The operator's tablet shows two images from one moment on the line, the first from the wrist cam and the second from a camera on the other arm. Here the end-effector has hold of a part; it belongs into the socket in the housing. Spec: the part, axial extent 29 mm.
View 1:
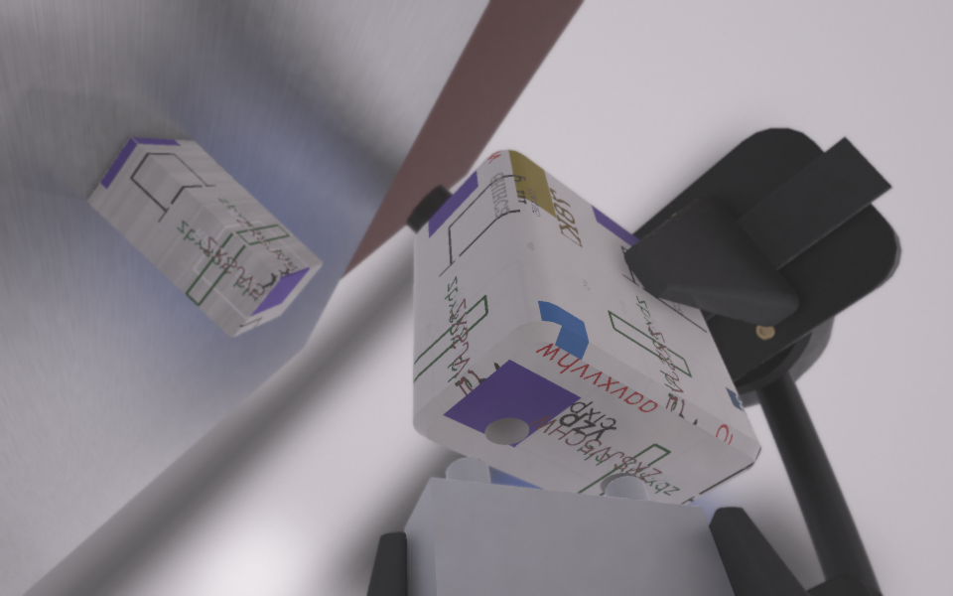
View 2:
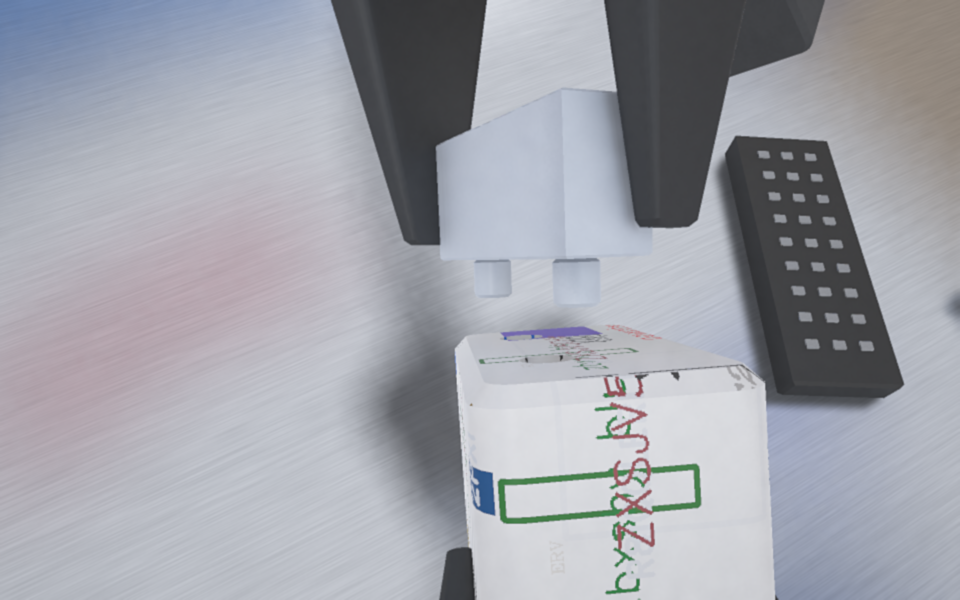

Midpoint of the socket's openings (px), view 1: (566, 459)
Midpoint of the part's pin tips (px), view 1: (548, 476)
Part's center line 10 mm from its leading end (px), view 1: (560, 532)
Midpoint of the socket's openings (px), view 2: (532, 346)
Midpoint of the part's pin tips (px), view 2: (530, 300)
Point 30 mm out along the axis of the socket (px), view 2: (519, 151)
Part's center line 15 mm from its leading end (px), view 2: (527, 209)
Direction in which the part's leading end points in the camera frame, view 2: [0.04, 1.00, 0.07]
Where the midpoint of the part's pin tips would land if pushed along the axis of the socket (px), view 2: (533, 341)
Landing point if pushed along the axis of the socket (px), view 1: (542, 443)
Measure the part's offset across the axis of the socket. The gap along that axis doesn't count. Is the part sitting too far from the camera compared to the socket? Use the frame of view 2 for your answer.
Yes
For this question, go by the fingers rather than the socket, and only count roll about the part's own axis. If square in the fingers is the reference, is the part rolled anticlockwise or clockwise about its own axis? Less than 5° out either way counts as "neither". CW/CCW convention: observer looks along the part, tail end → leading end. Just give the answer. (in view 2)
Clockwise
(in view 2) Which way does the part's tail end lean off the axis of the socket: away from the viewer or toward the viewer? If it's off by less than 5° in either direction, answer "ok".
ok
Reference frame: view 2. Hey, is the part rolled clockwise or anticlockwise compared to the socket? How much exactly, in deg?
20° anticlockwise
